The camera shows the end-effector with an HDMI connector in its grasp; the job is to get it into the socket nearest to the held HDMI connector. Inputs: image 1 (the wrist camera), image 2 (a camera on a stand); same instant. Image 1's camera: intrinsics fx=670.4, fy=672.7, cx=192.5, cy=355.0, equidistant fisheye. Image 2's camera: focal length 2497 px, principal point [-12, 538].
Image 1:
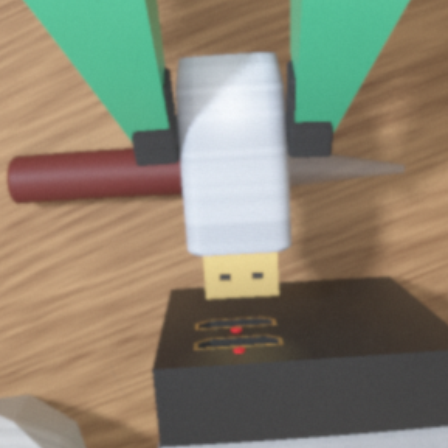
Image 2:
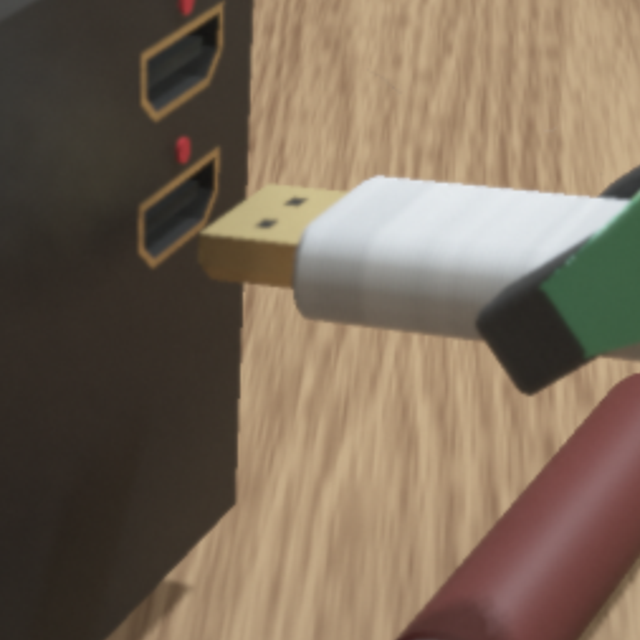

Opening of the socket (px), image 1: [235, 322]
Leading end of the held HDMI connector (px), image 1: [242, 294]
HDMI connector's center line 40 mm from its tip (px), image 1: [229, 86]
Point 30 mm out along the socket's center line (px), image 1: [225, 169]
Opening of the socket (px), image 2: [179, 211]
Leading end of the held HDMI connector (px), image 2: [232, 234]
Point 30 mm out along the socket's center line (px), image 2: [530, 271]
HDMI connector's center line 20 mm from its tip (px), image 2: [469, 260]
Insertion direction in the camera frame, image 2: [-0.88, -0.21, 0.42]
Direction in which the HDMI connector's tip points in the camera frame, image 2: [-0.88, -0.16, 0.45]
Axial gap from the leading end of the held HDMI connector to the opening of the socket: 6 mm
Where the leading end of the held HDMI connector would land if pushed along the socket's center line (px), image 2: [170, 223]
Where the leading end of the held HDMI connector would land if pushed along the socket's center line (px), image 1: [244, 321]
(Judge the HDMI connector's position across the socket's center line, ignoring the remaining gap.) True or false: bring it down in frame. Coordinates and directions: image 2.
False
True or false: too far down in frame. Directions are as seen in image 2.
True
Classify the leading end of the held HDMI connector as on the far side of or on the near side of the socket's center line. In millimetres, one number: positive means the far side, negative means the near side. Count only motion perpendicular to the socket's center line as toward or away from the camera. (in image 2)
-1
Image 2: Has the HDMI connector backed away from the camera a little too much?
No
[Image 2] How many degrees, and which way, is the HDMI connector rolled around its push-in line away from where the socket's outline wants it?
2° clockwise.
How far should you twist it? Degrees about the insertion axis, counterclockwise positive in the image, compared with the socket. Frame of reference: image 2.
+2
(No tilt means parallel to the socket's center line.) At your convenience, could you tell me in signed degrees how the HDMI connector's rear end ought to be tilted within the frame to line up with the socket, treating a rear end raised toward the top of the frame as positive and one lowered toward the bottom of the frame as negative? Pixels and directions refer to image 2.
-3°
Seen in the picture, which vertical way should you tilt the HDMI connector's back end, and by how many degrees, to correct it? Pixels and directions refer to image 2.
Down, 3°
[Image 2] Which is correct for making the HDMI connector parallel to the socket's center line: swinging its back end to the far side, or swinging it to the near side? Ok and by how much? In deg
Far side, 1 degree
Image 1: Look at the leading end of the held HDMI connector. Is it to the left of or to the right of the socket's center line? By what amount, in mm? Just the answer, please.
Right, 2 mm
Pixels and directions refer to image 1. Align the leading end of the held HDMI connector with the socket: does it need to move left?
Yes
